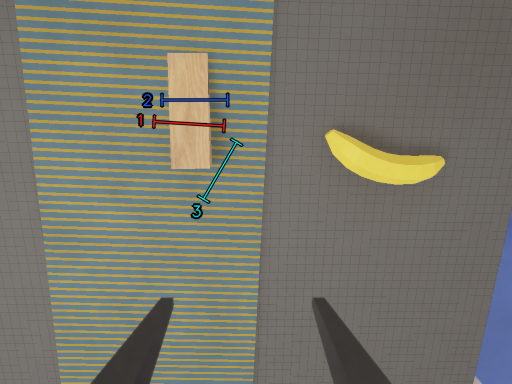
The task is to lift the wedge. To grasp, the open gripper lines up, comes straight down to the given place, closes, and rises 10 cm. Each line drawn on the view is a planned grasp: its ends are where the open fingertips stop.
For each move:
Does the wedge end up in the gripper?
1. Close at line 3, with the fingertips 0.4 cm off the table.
No.
